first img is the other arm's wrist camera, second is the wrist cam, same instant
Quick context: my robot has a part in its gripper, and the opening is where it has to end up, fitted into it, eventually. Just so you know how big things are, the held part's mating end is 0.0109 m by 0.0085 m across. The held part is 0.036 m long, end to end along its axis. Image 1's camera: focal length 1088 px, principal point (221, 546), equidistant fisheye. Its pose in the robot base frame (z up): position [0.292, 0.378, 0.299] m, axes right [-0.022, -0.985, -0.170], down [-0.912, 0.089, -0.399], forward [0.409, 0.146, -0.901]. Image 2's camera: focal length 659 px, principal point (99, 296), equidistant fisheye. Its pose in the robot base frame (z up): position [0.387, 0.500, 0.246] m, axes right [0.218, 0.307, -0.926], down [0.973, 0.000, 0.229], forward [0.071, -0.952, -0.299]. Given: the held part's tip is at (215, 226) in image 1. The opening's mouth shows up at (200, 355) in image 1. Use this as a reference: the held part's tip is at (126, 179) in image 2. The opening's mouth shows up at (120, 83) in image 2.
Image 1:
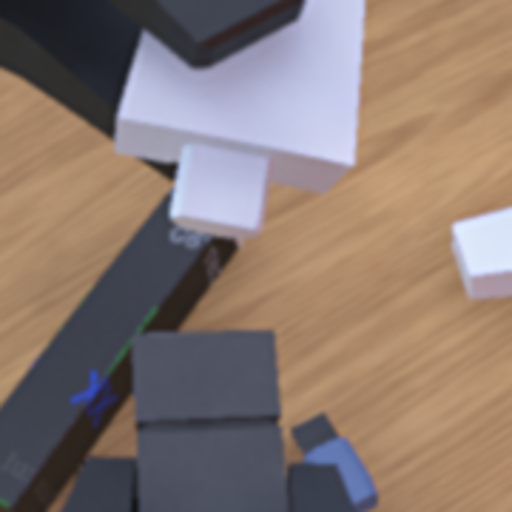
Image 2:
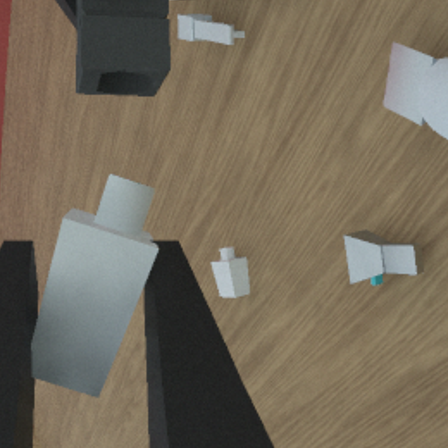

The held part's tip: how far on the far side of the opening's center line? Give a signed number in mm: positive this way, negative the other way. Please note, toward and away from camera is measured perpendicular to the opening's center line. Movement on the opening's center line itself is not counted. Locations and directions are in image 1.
1

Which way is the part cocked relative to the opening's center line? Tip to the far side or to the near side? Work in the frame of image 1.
far side

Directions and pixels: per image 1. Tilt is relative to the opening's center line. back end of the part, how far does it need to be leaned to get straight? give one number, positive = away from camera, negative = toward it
+16°

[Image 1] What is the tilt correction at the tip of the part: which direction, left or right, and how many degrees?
Right, 14°

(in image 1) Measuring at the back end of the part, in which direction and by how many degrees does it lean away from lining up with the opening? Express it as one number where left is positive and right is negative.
-14°

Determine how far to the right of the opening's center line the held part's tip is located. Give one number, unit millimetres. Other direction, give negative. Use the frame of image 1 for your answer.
3

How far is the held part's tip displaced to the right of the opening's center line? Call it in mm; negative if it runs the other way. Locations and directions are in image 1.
3
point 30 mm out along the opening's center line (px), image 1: (187, 128)
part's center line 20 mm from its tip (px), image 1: (244, 70)
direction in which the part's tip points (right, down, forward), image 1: [-0.17, 0.98, 0.09]
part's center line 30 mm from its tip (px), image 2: (75, 337)
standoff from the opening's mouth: 17 mm
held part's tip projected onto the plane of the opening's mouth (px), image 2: (125, 88)
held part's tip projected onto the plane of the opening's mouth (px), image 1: (224, 358)

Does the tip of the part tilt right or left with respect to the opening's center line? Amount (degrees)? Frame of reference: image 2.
right, 18°

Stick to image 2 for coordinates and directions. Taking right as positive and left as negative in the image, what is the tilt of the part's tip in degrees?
18°

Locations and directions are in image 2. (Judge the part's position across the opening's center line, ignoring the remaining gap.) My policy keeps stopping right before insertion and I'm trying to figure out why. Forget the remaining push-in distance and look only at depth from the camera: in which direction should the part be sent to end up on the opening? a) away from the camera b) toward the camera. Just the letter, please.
b
